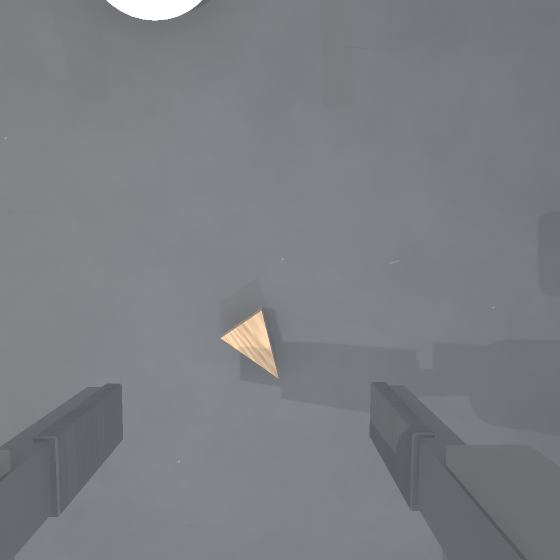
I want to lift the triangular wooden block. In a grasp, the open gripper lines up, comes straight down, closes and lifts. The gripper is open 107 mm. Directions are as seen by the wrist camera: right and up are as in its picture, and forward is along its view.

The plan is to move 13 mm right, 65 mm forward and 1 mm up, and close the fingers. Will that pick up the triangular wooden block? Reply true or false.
false

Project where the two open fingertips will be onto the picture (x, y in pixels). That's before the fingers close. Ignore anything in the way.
(194, 368) and (362, 367)

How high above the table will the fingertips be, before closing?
23 mm

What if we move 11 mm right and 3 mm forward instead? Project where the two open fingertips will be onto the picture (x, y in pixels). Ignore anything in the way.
(150, 408) and (391, 406)

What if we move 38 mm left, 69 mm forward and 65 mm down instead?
(116, 468) and (282, 466)

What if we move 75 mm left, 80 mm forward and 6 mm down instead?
(70, 372) and (228, 371)

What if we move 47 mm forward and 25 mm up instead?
(162, 334) and (347, 334)

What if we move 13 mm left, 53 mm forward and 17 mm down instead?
(144, 404) and (323, 403)

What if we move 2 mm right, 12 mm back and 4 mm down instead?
(113, 433) and (383, 430)

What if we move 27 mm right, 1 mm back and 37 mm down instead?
(186, 499) and (432, 495)
